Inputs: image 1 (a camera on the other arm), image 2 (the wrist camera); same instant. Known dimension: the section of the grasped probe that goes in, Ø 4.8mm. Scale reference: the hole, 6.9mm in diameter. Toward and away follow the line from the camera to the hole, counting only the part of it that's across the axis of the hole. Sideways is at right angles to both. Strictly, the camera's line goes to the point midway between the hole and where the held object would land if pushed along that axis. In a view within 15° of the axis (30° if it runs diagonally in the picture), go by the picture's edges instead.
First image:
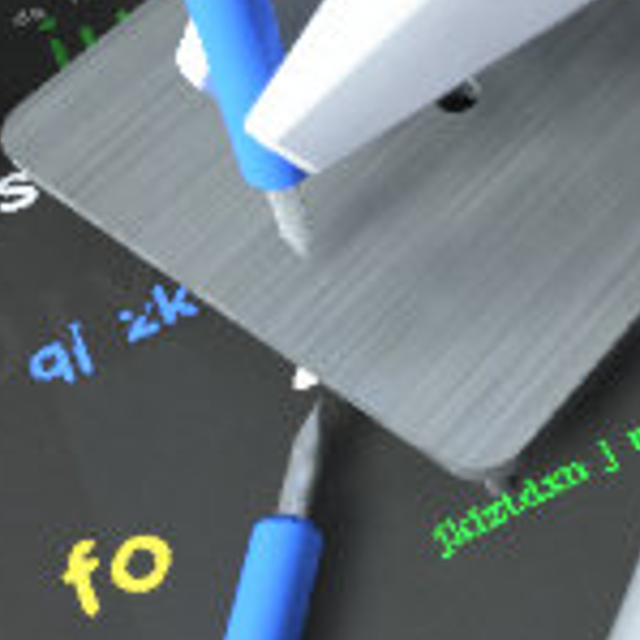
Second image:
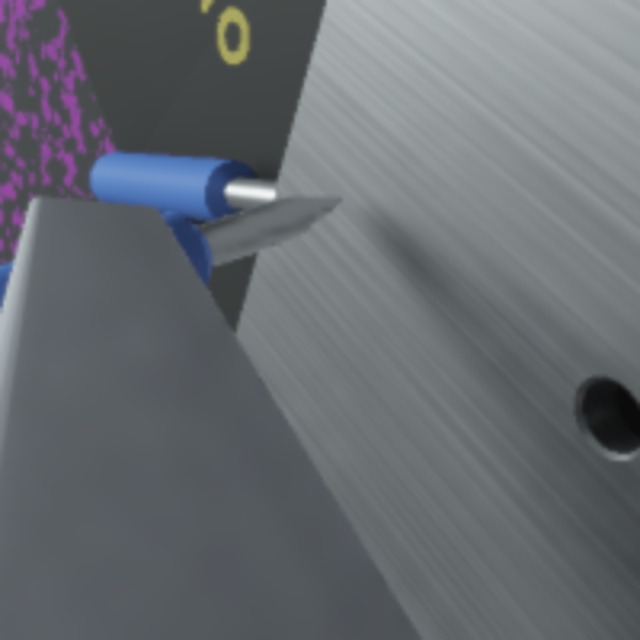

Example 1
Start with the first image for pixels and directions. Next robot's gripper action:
Tilt the grasped probe's rear end 7.3° to the left, pivoting on its leading end. Shift the grasped probe 32.6 mm to the right and 21.5 mm further from the camera. Then push it straight in.
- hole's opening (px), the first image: (457, 94)
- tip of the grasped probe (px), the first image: (305, 256)
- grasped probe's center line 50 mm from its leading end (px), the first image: (236, 25)
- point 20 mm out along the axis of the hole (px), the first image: (430, 14)
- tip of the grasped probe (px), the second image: (340, 199)
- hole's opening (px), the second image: (609, 418)
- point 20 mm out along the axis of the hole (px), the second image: (429, 471)
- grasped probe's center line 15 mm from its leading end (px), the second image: (236, 236)
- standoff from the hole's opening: 1.7 mm
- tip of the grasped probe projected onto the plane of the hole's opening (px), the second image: (352, 197)
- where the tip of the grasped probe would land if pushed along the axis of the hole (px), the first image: (308, 261)

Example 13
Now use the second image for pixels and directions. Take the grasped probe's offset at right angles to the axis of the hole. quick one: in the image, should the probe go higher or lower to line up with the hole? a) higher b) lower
b

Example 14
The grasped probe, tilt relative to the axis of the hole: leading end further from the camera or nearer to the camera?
further

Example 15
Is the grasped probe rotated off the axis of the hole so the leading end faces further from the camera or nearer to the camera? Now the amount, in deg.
further, 2.6°
